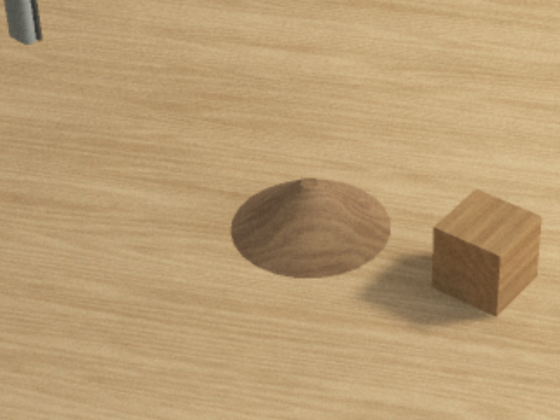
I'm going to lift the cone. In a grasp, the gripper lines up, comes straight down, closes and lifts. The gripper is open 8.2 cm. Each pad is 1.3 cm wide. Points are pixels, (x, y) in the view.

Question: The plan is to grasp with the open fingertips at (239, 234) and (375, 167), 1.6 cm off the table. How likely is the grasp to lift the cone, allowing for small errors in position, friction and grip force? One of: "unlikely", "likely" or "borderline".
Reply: unlikely
